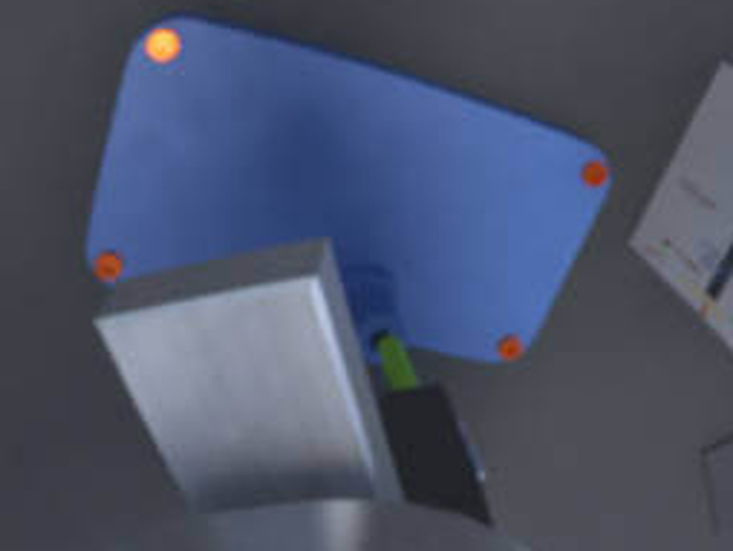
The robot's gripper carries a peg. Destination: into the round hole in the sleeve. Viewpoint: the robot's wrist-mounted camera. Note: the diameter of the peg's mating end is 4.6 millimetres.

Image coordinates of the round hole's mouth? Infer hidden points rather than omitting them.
(381, 341)
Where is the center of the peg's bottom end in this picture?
(389, 345)
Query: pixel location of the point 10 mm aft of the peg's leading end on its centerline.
(400, 374)
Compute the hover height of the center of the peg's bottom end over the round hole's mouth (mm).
1
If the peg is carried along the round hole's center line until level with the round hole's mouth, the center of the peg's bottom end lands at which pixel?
(388, 342)
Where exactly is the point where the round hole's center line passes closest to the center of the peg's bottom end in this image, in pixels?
(382, 345)
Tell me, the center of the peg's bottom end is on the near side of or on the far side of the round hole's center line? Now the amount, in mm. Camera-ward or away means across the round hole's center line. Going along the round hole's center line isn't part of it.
1 mm to the far side
